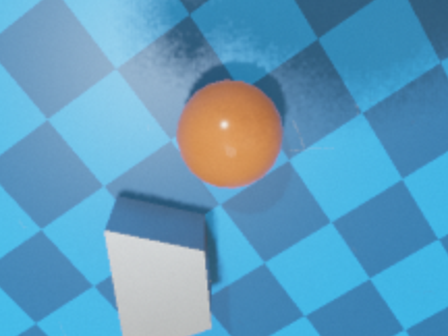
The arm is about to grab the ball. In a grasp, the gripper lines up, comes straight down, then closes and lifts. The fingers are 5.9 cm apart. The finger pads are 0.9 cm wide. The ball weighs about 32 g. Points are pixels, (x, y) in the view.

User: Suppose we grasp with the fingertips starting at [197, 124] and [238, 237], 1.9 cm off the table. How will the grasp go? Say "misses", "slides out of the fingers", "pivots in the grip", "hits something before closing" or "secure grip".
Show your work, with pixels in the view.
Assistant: Way in: a finger hits the ball at [205, 136].
Answer: hits something before closing
